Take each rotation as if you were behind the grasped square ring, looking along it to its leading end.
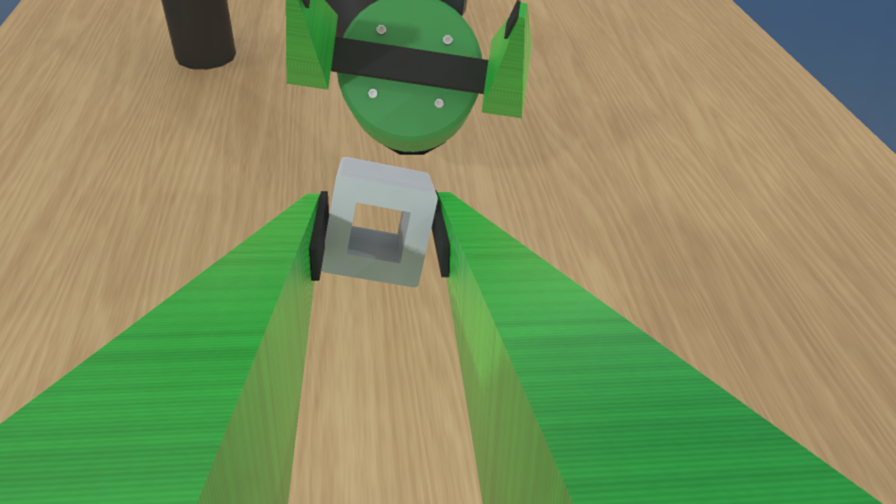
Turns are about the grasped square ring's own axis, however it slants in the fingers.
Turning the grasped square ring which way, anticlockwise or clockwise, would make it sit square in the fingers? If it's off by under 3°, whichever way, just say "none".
Anticlockwise

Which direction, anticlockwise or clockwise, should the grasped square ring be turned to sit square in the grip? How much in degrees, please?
12° anticlockwise
